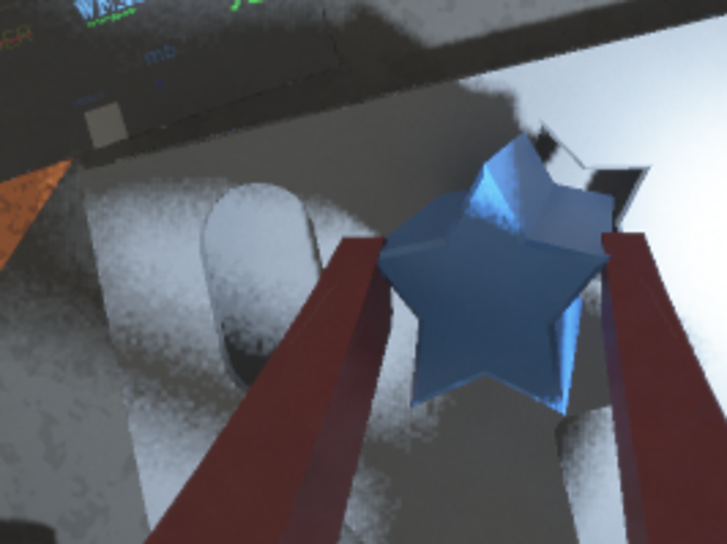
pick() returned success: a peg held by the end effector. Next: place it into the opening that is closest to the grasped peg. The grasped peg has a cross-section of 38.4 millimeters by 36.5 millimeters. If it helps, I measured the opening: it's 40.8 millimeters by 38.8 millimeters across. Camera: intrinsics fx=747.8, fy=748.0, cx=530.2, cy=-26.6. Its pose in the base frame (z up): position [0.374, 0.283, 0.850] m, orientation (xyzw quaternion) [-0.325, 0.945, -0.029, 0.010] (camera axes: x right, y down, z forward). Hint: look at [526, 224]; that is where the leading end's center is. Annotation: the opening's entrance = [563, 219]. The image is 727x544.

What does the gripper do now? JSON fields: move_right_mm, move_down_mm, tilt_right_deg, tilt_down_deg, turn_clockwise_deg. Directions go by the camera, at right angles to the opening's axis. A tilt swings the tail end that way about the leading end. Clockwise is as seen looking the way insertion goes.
{"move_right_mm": 8.4, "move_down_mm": 0.2, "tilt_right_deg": 7, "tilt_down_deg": 2, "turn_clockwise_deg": -13}
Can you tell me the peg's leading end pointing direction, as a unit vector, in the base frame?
[-0.12, -0.04, -0.99]
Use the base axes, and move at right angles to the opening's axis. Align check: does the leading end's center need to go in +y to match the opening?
no
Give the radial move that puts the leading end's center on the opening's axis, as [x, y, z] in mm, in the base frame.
[-6.8, -5.0, 0.0]
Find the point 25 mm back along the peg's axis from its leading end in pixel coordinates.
[509, 254]
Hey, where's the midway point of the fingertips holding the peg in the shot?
[495, 274]
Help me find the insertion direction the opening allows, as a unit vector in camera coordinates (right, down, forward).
[0.00, 0.06, 1.00]
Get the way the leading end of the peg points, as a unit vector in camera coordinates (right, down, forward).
[0.12, 0.10, 0.99]
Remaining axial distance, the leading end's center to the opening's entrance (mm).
Hard to tell from nearly end-on: roughly 0 to 7 mm. A side view would settle it.
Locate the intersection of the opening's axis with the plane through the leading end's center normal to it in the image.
[564, 225]
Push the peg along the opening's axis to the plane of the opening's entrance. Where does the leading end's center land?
[526, 219]
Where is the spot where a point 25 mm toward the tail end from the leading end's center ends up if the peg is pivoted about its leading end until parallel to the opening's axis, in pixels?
[525, 261]
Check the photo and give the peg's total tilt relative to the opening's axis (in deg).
7
